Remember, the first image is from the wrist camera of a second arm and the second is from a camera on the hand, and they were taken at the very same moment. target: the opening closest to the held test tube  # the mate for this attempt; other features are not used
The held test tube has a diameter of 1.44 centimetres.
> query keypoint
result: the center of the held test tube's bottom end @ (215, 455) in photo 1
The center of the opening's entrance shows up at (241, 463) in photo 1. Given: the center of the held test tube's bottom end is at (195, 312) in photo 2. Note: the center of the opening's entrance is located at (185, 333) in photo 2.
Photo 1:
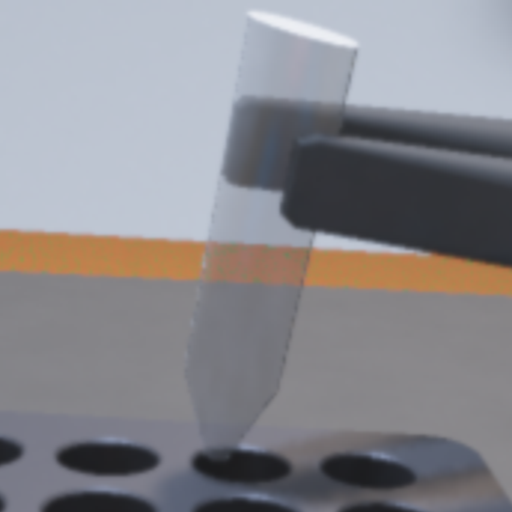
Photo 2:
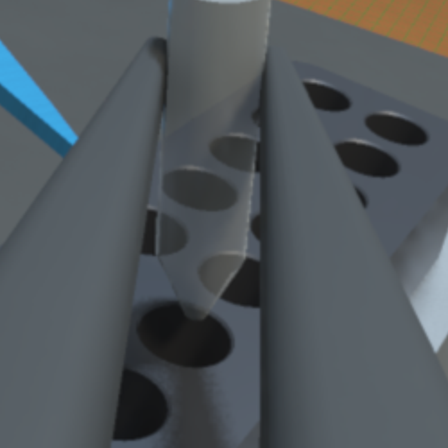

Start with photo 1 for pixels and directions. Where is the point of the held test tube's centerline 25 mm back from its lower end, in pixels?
(247, 300)
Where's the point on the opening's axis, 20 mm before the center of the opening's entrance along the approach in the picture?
(249, 337)
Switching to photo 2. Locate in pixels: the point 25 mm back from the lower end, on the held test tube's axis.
(205, 188)
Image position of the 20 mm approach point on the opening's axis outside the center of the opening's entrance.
(211, 231)
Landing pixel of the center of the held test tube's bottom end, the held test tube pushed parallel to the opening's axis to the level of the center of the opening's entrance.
(194, 319)
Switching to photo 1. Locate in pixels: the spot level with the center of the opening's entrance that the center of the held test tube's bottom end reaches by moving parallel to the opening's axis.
(215, 463)
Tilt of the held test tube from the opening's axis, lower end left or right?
Left
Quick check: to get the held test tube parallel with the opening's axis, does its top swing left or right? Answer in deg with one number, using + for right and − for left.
-8
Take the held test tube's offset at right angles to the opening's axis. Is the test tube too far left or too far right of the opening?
left
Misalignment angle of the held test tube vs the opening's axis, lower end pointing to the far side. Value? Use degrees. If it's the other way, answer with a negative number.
+5
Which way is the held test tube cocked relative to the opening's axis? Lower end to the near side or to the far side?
Far side
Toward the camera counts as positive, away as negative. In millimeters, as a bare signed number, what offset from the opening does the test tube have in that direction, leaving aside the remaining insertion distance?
1.0
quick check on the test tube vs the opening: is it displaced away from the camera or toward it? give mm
toward the camera, 1.0 mm
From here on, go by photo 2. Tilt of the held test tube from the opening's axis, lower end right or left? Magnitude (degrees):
8 degrees right
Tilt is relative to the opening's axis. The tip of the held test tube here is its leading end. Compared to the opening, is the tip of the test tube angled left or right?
Right.
